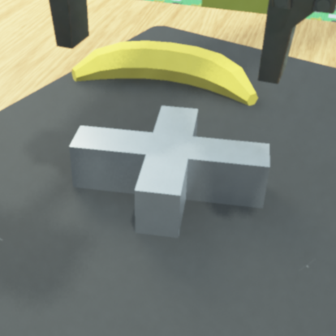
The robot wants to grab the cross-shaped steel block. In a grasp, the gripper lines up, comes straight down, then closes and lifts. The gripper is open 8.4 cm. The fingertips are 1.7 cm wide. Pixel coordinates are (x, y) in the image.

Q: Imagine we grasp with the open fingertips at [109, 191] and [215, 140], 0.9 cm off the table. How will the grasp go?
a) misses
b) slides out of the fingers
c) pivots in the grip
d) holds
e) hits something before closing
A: d
